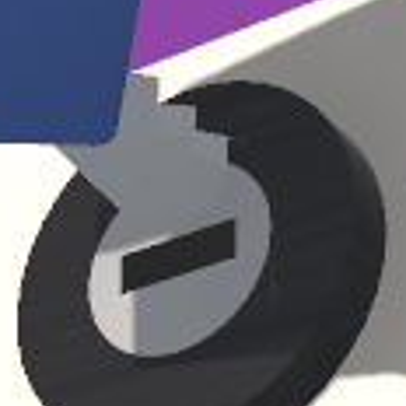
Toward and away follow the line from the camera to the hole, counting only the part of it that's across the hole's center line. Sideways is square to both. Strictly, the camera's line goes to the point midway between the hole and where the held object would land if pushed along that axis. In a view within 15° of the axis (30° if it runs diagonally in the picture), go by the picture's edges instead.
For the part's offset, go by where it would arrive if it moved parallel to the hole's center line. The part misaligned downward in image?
No

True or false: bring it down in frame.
True

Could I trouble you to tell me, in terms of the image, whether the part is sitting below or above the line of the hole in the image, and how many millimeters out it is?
Above, 4.0 mm

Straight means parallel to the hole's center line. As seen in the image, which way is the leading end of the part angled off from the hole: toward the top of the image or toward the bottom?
bottom

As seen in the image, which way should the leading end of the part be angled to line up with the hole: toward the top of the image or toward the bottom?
top

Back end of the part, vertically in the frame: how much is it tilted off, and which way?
4.1°, up

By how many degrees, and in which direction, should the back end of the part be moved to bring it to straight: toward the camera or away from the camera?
4.4°, toward the camera

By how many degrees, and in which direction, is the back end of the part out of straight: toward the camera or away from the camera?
4.4°, away from the camera
